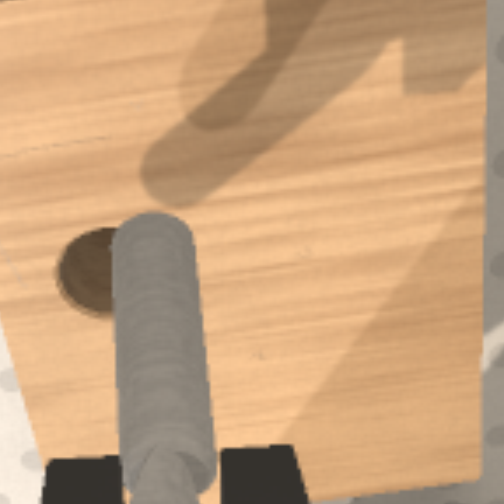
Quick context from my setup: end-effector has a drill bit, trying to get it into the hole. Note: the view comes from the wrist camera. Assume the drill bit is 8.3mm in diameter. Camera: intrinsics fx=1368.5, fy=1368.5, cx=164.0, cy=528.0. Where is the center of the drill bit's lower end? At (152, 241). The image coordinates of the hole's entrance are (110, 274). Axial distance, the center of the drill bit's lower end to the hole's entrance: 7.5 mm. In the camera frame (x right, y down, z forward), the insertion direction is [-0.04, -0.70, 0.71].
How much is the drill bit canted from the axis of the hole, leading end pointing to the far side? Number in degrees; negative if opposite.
-5
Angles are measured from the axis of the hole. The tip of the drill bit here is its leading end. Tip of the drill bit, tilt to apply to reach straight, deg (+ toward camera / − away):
-5°
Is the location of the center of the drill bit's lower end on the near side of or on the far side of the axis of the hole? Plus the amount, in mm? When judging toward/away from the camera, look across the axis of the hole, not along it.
Near side, 8.9 mm
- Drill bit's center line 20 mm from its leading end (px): (162, 380)
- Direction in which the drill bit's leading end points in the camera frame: [-0.05, -0.76, 0.65]
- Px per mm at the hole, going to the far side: 7.8
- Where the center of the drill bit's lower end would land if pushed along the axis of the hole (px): (150, 200)
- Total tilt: 5°
